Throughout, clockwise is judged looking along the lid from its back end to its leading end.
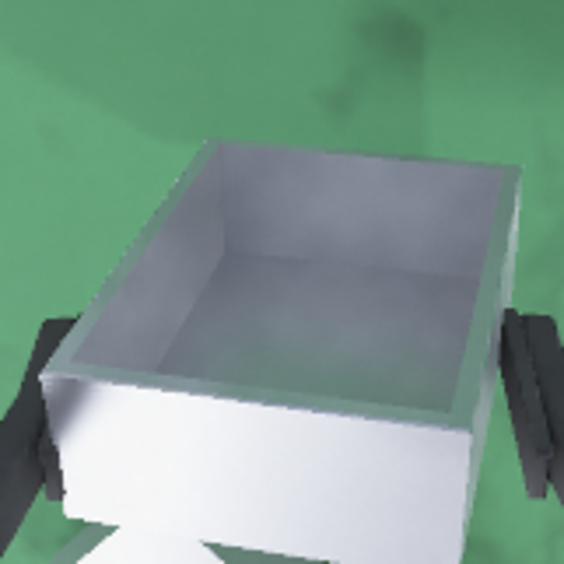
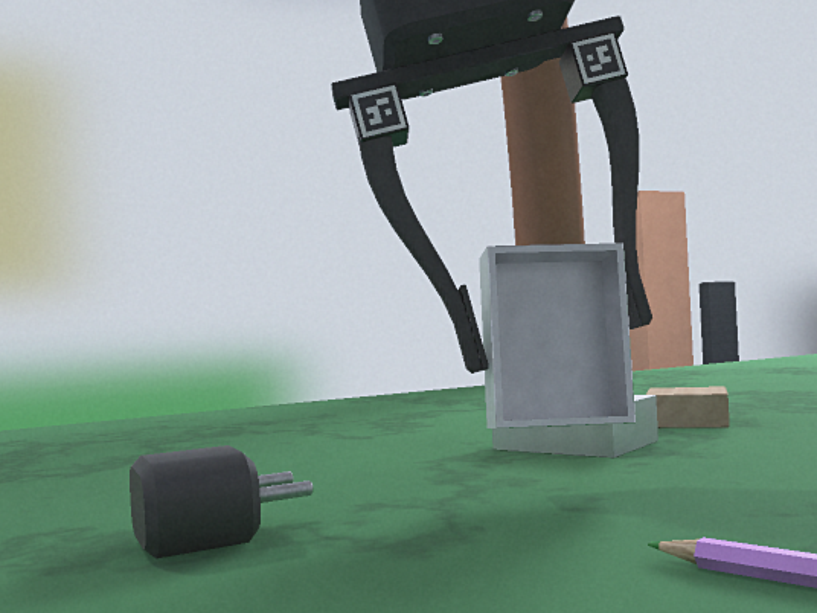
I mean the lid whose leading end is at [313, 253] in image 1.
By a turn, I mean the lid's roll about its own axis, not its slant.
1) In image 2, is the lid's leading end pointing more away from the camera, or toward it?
Toward
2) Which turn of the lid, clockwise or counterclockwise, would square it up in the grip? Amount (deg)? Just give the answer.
Clockwise, 13°
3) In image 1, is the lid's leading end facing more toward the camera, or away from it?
Toward
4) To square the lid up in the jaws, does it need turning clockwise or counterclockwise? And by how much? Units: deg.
Clockwise, 13°
